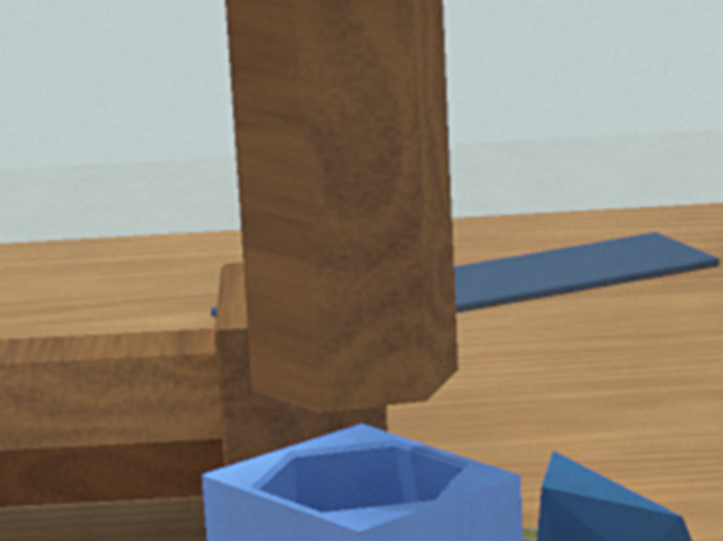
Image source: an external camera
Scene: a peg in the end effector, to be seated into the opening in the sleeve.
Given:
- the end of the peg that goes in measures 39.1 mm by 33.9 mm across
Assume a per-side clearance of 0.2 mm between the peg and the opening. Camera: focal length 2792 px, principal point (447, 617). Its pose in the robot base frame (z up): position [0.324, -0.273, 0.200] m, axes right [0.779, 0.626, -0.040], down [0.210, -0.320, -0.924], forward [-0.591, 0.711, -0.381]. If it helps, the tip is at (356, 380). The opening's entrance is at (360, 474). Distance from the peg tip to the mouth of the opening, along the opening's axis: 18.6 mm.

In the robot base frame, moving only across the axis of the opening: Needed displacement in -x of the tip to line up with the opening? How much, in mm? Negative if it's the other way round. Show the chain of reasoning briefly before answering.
Move right ≈ -0.2 mm, along [0.75, 0.66, 0.00]
Move away from the camera ≈ -0.1 mm, along [-0.66, 0.75, 0.00]
x: -0.2 × 0.75 + -0.1 × -0.66 = -0.1 mm
Final answer: +0.1

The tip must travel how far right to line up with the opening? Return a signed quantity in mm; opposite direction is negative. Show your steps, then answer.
Tip at (356, 380), opening at (360, 474)
Gap along the axis ≈ 18.6 mm
Pushed straight in, it lands at (361, 474)
Its miss has a component of 0.8 px right
Scale that way ≈ 5.31 px/mm
Offset = 0.8 / 5.31 = 0.2 mm
Final answer: -0.2

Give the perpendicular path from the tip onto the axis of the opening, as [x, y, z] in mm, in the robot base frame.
[0.0, -0.2, 0.0]

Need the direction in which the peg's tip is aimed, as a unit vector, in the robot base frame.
[0.00, 0.00, -1.00]

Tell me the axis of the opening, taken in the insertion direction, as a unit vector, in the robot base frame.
[0.00, 0.00, -1.00]

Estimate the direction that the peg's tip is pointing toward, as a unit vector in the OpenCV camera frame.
[0.04, 0.92, 0.38]

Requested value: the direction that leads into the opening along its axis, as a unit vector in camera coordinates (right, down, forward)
[0.04, 0.92, 0.38]

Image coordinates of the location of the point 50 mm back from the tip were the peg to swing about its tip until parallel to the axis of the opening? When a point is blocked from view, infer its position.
(341, 113)
